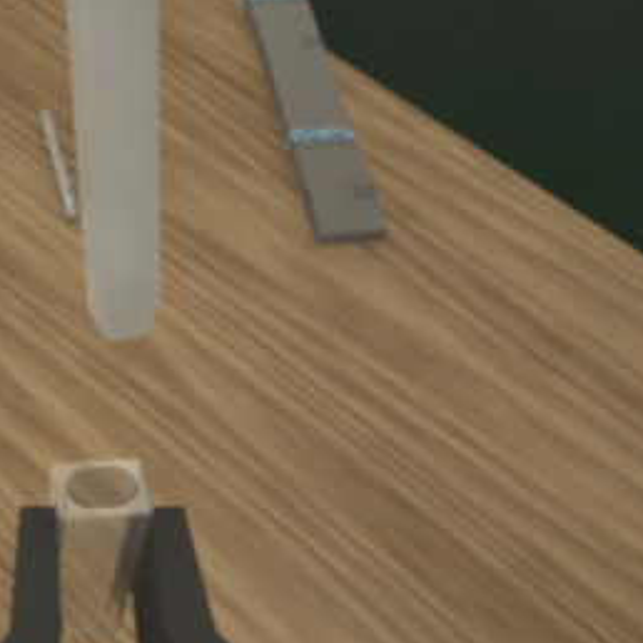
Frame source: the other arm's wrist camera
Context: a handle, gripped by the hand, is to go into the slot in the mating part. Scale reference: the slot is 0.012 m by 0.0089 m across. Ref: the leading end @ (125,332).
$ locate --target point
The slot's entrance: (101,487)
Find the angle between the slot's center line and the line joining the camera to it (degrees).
41°
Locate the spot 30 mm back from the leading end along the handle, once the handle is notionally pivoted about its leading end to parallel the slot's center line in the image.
(166,89)
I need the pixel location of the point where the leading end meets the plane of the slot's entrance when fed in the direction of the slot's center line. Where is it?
(99,481)
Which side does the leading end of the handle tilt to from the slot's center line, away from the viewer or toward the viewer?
toward
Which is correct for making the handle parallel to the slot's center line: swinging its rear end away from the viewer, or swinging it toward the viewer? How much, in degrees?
toward, 8°
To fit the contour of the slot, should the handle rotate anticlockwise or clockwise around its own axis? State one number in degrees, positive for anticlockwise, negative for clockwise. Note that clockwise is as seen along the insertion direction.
-1
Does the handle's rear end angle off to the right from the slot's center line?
no
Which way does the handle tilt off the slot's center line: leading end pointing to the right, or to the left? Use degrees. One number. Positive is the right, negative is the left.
11
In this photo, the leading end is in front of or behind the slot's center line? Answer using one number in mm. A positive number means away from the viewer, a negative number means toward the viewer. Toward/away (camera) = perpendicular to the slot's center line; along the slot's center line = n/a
1.1
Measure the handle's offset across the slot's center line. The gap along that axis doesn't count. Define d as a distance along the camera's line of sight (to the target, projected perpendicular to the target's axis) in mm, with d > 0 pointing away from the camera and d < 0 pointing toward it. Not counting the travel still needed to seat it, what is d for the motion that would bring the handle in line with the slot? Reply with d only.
-1.1
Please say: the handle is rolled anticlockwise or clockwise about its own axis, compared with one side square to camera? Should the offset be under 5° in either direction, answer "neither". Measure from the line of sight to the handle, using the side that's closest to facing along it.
anticlockwise
